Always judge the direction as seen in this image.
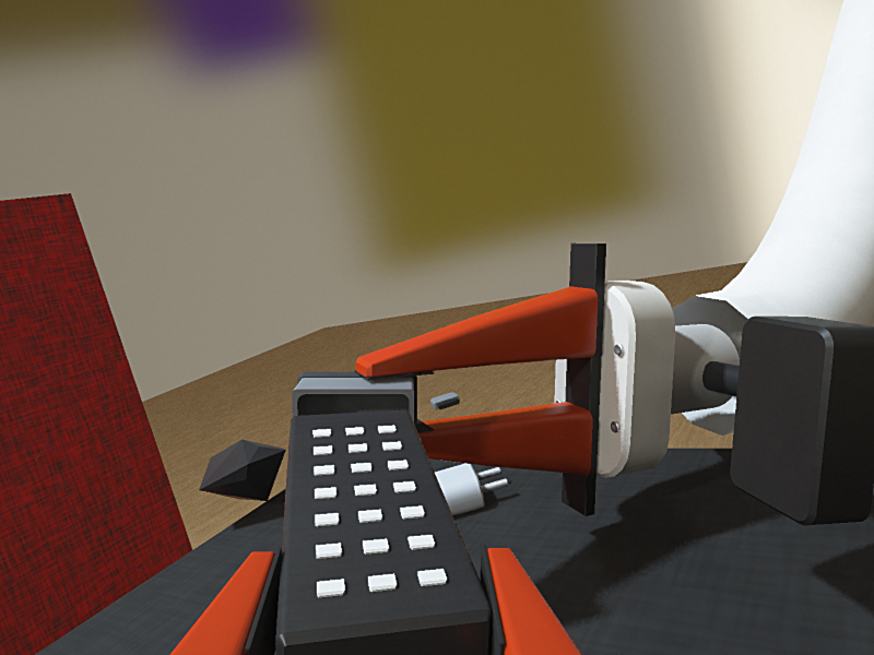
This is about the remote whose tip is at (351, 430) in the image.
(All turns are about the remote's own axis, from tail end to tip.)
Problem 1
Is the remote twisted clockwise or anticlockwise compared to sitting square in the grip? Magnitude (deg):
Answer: 0.4° clockwise

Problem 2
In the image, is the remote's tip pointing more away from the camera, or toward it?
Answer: away
